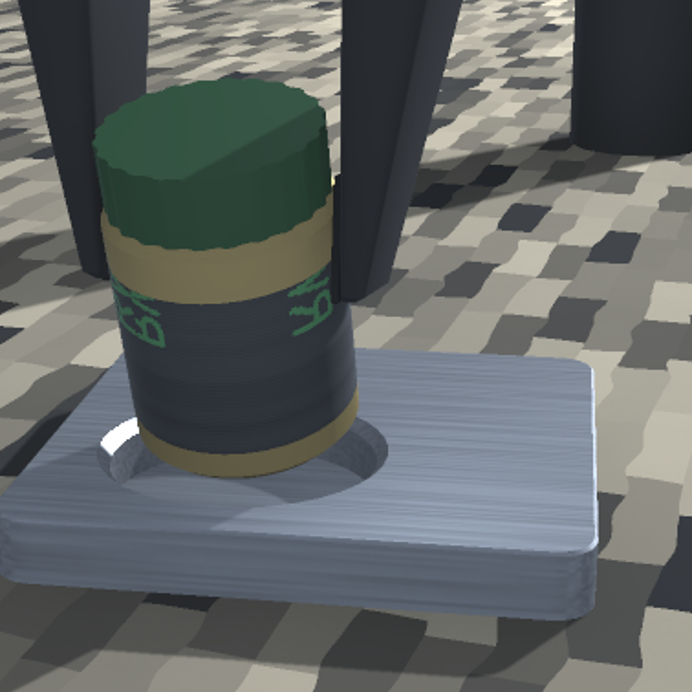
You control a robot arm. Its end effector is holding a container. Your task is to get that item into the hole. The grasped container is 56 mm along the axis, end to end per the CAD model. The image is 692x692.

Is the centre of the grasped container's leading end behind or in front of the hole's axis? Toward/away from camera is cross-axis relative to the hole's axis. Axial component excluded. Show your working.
Lower end at (249, 417), hole at (243, 448)
Gap along the axis ≈ 4.8 mm
Pushed straight in, it lands at (249, 443)
Its miss has a component of 4.8 px away from the viewer
Scale that way ≈ 2.12 px/mm
Offset = 4.8 / 2.12 = 2.3 mm
=> Behind

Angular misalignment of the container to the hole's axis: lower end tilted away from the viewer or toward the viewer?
Away

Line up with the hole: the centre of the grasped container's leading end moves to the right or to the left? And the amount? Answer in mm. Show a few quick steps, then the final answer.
Lower end at (249, 417), hole at (243, 448)
Gap along the axis ≈ 4.8 mm
Pushed straight in, it lands at (249, 443)
Its miss has a component of 6.5 px to the right
Scale that way ≈ 5.7 px/mm
Offset = 6.5 / 5.7 = 1.1 mm
=> Left, 1.1 mm

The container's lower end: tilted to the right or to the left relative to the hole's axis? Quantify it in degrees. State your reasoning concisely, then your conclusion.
Lower end at (249, 417)
50 mm back along its center line: (214, 162)
If it were straight, that would be at (246, 136)
The difference has a component of 31.4 px to the left
At about 6.15 px/mm, that's 31.4 / 6.15 = 5.1 mm
Its tail end leans asin(5.1 / 50) = 6° that way, so its lower end points to the right
=> Right, 6°
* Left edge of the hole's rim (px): (109, 450)
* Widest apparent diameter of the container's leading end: 198 px
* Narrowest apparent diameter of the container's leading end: 114 px
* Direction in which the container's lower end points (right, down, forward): [0.08, 0.85, 0.52]
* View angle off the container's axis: 55°
